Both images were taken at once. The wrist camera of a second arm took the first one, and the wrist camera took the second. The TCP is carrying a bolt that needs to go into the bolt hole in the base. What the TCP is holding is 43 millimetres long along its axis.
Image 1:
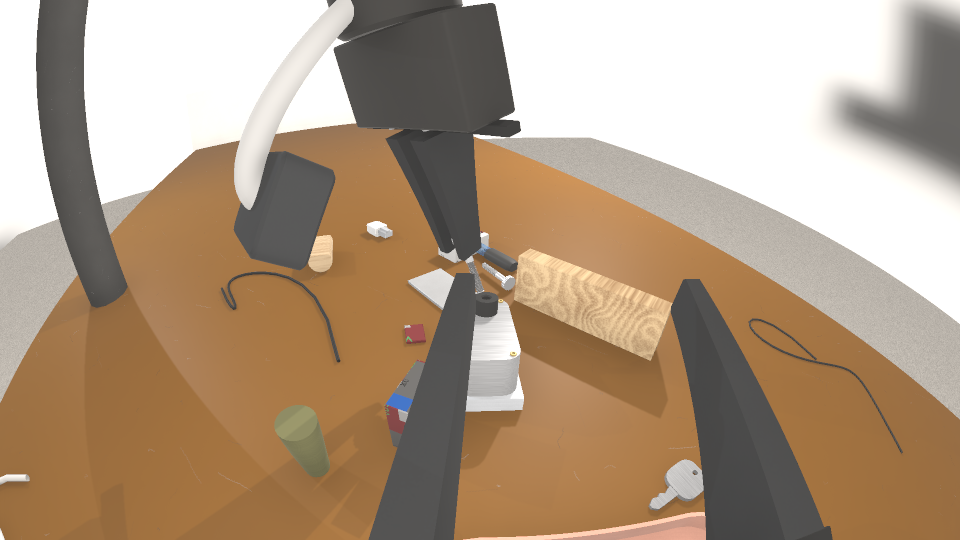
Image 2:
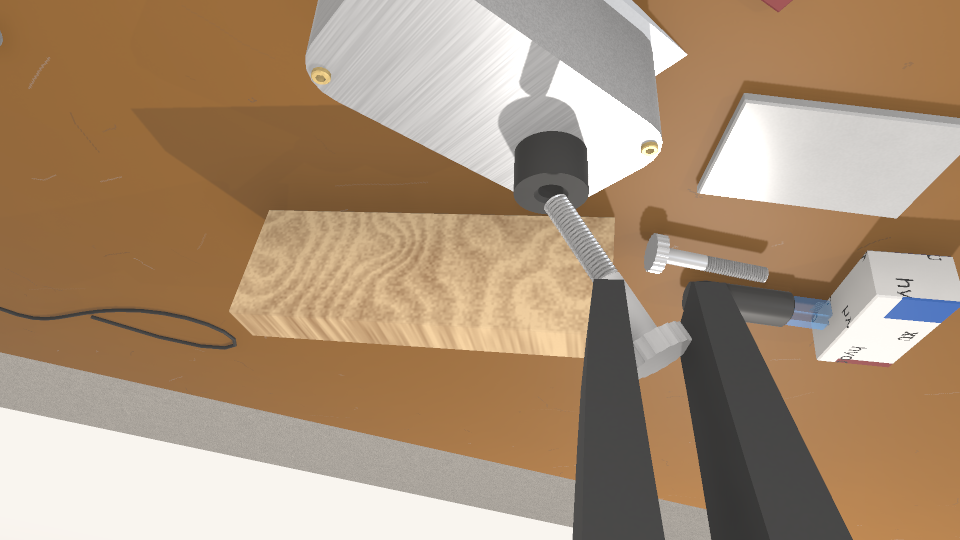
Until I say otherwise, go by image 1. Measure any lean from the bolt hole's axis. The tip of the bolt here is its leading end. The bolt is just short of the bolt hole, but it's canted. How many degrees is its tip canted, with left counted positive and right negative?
-22°

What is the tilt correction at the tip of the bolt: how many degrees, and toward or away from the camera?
19° away from the camera

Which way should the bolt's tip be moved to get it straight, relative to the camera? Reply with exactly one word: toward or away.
away

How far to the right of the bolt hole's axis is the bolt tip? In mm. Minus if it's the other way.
-4.1

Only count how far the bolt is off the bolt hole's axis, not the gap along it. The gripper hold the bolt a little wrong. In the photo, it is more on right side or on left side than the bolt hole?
Left side

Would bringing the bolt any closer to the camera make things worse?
Yes
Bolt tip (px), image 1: (480, 292)
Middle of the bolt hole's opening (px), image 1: (486, 297)
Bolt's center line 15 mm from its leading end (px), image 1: (473, 272)
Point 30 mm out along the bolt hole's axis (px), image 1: (488, 258)
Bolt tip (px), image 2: (554, 202)
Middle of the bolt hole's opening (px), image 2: (551, 194)
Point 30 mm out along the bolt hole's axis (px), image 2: (551, 309)
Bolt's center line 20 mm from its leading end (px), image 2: (600, 269)
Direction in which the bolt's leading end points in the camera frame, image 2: [-0.44, -0.77, 0.46]
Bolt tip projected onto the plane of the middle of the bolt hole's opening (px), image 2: (554, 181)
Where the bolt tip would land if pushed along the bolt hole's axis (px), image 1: (480, 299)
